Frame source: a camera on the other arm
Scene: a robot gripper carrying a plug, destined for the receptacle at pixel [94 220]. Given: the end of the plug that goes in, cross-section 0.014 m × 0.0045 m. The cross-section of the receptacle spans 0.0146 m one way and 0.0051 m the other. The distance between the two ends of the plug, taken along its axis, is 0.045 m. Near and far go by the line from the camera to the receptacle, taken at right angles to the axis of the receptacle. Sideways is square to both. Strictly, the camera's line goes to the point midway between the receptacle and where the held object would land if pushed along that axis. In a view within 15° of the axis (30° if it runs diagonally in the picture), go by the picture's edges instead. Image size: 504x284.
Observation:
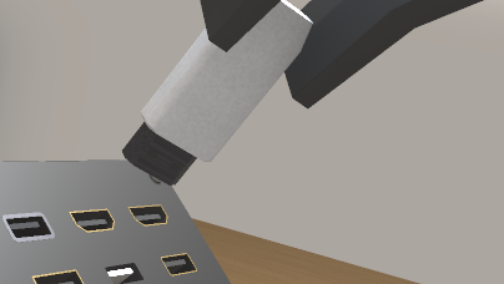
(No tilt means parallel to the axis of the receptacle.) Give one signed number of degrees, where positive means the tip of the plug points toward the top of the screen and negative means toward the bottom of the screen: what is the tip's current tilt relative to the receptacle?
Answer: -11.2
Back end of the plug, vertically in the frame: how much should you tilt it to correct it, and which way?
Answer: 11.2°, down
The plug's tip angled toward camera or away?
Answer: toward
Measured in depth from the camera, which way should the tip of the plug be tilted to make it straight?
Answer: Away from the camera
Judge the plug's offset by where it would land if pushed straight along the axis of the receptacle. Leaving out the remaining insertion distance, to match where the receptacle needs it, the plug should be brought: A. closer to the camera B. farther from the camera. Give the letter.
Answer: B
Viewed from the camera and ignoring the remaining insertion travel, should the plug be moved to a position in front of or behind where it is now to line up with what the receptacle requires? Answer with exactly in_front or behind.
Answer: behind
